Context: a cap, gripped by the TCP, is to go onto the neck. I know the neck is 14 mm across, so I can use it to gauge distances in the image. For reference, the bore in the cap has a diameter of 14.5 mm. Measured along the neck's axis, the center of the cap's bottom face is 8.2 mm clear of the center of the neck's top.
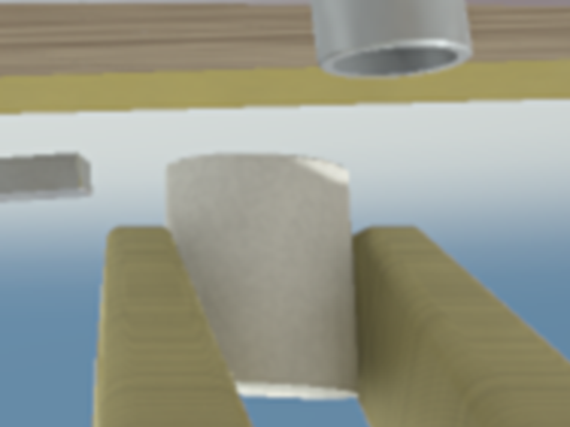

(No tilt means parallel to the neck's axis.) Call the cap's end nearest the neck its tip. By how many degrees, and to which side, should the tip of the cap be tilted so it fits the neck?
4° to the left

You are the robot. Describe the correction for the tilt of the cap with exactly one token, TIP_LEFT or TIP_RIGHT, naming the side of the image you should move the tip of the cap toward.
TIP_LEFT

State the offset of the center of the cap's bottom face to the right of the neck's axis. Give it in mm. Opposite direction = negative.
-14.2

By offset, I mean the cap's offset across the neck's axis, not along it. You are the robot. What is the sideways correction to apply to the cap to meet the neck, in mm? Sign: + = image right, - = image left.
+14.2 mm

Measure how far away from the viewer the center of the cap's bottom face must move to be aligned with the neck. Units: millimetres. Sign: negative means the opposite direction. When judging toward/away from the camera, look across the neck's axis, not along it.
-8.0
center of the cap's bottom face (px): x=255, y=169
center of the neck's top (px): x=394, y=61
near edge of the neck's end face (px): x=395, y=44
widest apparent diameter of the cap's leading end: 183 px
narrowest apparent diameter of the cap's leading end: 33 px
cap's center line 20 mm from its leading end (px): x=260, y=374
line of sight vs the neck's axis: 77°
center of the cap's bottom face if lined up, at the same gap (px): x=405, y=146
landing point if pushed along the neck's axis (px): x=247, y=90
